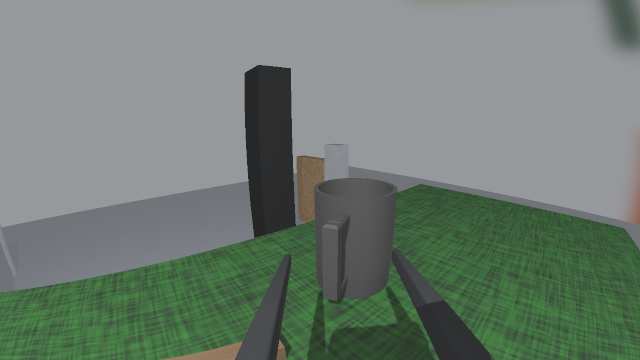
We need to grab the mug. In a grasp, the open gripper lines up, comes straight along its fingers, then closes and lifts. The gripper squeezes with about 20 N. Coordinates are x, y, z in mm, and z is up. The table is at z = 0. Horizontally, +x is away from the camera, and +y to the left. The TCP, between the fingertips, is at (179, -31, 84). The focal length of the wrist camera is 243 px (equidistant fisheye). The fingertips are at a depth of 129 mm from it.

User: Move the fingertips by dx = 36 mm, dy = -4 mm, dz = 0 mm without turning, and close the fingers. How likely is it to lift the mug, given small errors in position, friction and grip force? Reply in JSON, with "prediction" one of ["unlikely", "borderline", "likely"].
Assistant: {"prediction": "unlikely"}
